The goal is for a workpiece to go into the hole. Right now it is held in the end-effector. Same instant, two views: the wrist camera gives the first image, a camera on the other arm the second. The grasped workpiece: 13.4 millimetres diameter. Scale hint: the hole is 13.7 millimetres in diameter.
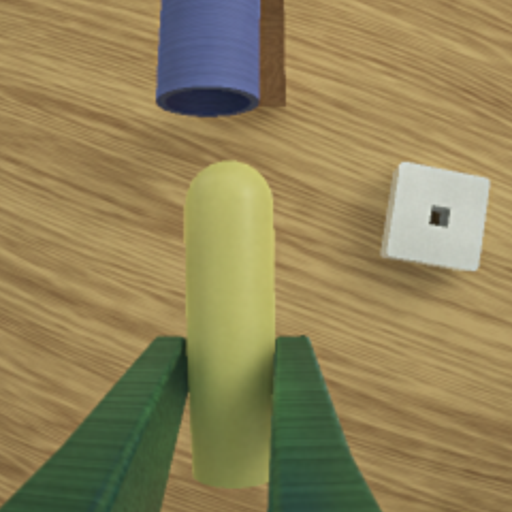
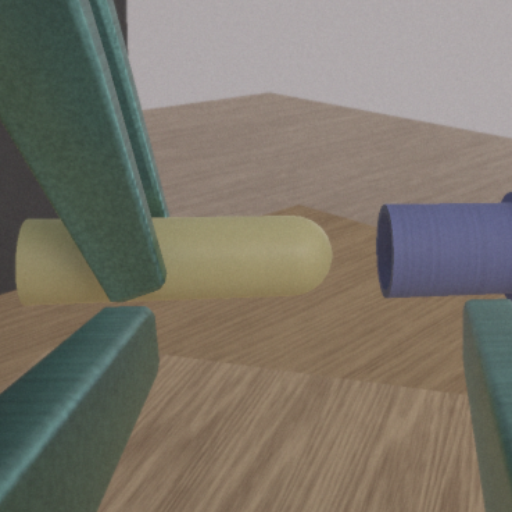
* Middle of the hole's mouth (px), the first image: [207, 102]
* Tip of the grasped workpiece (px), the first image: [229, 162]
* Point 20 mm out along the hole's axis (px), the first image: [206, 228]
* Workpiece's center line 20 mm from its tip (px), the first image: [230, 293]
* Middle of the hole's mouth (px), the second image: [384, 250]
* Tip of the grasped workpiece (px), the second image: [331, 254]
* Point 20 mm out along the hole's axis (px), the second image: [270, 253]
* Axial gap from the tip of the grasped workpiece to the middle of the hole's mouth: 10.0 mm
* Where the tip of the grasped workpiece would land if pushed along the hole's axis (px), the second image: [388, 253]
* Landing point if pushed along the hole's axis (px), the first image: [229, 100]
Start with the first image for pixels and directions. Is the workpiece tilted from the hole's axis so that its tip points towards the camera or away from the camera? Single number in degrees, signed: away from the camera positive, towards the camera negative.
0
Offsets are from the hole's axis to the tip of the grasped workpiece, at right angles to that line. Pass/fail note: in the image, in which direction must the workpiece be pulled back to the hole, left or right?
Left
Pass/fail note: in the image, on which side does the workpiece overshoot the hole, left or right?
Right
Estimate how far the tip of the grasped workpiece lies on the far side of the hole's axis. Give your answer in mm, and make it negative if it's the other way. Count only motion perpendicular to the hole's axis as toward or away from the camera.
-1.4
